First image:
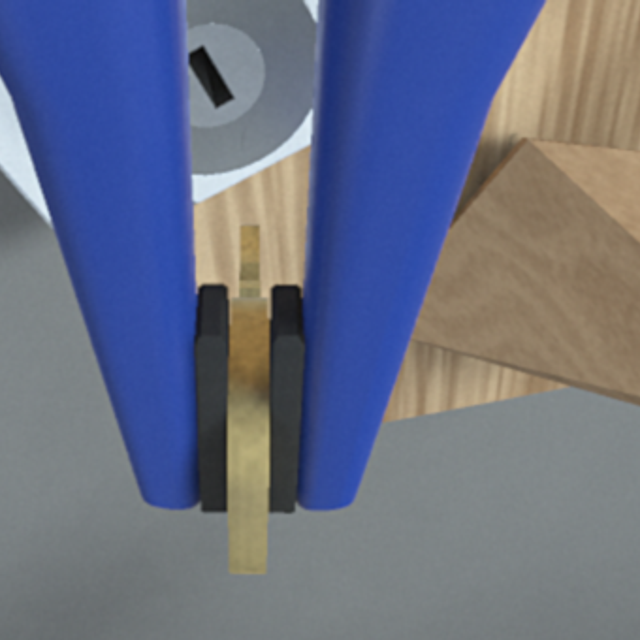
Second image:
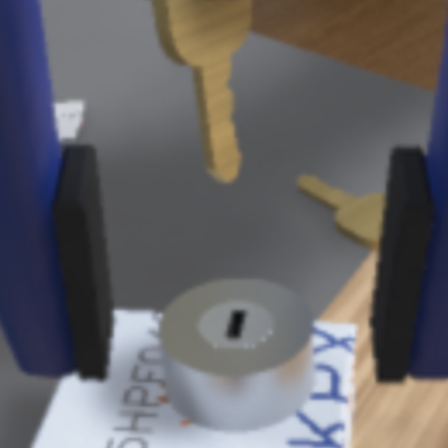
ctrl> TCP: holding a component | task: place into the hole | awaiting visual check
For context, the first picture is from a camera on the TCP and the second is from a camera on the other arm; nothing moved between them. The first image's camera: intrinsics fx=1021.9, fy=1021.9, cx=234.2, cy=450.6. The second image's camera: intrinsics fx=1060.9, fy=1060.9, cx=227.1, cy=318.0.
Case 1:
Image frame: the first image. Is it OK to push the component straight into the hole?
No. Swing the component's rear end 8.1° right and 8.0° to the far side, pivoting on its tip. Twist it 27.3° counterclockwise, as seen from its rear end. Then push it straight in.
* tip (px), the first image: [250, 234]
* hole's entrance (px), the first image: [209, 77]
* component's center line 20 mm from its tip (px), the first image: [249, 359]
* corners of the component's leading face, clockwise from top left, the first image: [240, 225], [259, 225], [259, 244], [240, 244]
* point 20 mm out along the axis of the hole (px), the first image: [234, 176]
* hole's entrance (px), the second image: [236, 324]
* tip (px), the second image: [227, 179]
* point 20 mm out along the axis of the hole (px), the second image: [230, 231]
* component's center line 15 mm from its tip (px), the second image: [215, 89]
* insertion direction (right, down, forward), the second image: [0.06, 0.78, 0.62]
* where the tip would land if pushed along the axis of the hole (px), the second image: [236, 323]
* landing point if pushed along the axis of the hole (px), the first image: [209, 76]
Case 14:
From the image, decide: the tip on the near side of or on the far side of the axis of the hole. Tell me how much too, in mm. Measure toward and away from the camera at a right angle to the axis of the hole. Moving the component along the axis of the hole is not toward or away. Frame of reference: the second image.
0.2 mm to the far side
